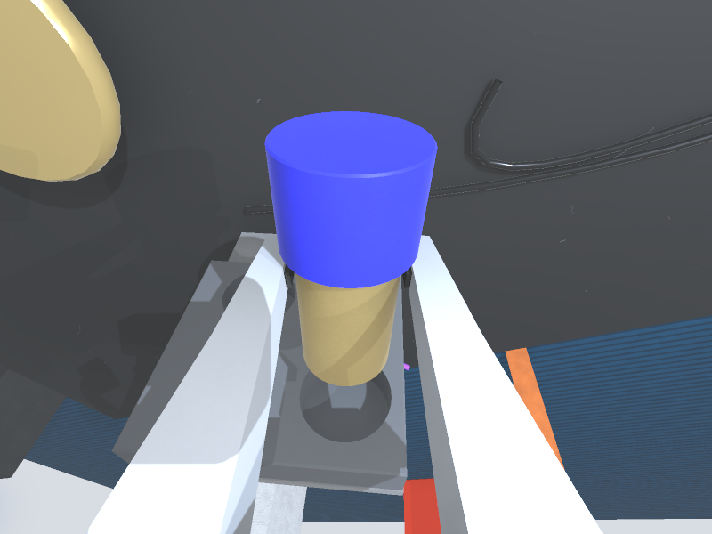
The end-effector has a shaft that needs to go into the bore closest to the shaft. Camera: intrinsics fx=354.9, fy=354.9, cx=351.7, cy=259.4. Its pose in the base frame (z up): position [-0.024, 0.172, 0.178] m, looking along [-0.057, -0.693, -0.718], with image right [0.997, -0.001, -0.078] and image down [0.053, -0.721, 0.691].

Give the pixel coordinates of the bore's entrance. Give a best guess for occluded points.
(345, 393)
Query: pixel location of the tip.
(345, 351)
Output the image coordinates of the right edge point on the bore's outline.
(391, 392)
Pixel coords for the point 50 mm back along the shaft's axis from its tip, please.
(348, 240)
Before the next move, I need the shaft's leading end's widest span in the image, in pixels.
73 px
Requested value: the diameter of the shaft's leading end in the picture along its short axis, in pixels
61 px
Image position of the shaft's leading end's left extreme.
(309, 351)
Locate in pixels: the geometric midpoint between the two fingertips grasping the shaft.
(348, 241)
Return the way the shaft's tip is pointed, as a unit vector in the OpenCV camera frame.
[-0.03, 0.77, 0.63]
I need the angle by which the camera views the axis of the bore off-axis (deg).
25°
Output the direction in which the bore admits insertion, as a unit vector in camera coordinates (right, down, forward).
[0.00, 0.72, 0.69]
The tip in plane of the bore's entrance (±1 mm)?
No
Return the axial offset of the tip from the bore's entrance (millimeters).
21 mm
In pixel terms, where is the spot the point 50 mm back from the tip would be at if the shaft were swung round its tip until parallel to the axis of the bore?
(343, 249)
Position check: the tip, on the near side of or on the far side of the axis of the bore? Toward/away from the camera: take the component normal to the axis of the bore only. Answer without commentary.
Far side
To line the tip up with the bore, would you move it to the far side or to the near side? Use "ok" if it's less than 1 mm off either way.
Near side
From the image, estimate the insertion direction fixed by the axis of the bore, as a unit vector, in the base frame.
[0.00, -1.00, 0.00]
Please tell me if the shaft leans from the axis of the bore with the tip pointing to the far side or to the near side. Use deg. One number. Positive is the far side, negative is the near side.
-4
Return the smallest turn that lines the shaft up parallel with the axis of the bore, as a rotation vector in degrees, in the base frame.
[5, 0, 1]
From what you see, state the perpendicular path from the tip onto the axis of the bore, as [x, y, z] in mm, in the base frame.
[0.2, 0.0, 6.3]
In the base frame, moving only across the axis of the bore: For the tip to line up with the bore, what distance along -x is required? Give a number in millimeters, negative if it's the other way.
0
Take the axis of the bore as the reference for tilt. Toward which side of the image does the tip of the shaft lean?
Left
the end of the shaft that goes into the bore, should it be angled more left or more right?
right
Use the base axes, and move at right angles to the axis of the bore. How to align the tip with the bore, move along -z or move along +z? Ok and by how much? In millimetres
+z, 6 mm
